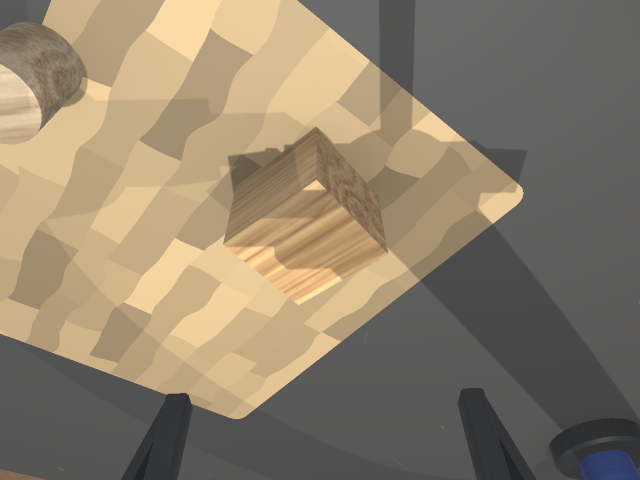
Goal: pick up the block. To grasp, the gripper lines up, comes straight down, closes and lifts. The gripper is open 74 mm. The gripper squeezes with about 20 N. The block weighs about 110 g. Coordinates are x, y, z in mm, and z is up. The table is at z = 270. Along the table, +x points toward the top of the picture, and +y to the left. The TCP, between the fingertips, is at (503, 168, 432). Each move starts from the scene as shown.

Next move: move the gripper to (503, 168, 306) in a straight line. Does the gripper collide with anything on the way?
No

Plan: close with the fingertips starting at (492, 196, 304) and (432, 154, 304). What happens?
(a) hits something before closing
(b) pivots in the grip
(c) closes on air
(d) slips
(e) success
e

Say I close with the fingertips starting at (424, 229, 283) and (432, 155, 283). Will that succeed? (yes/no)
no
